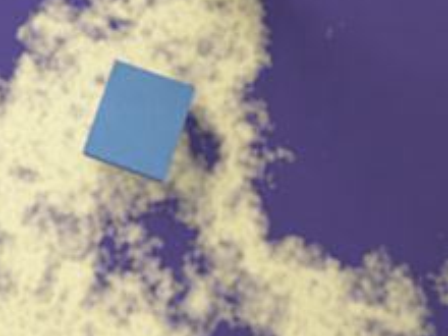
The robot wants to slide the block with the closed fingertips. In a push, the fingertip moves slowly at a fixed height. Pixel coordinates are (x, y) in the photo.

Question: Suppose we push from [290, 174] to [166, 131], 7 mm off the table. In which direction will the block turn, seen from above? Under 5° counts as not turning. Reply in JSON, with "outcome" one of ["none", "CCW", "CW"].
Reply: {"outcome": "none"}
